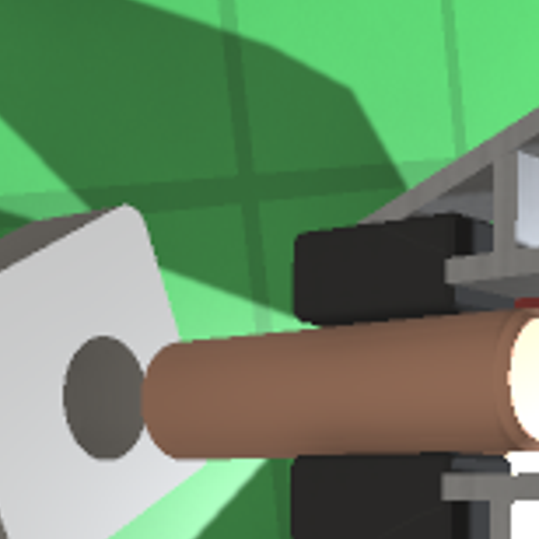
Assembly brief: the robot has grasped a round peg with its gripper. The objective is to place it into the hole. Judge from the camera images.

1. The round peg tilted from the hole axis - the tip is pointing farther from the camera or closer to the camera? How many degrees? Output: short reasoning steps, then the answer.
If it were straight, the round peg would be seen about 50° from end-on
It's seen about 47° from end-on
Its back end leans 50 - 47 = 3° closer to the camera, so its tip points farther from the camera
So: 3° farther

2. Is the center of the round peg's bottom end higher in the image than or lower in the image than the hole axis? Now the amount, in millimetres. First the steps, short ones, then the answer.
Tip at [176, 401], hole at [106, 398]
Gap along the axis ≈ 9.4 mm
Pushed straight in, it lands at [103, 405]
Its miss has a component of 6.9 px down in the image
Scale that way ≈ 10.18 px/mm
Offset = 6.9 / 10.18 = 0.7 mm
So: 0.7 mm lower

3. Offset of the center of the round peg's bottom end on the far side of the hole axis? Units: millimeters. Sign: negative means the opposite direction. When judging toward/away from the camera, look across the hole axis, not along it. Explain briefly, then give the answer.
Tip at [176, 401], hole at [106, 398]
Gap along the axis ≈ 9.4 mm
Pushed straight in, it lands at [103, 405]
Its miss has a component of 3.8 px closer to the camera
Scale that way ≈ 6.88 px/mm
Offset = 3.8 / 6.88 = 0.6 mm
So: -0.6
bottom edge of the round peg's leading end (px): [178, 451]
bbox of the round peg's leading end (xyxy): [141, 351, 209, 451]
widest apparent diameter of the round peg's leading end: 100 px
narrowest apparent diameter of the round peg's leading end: 68 px
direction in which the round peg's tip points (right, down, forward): [-0.67, -0.01, 0.75]
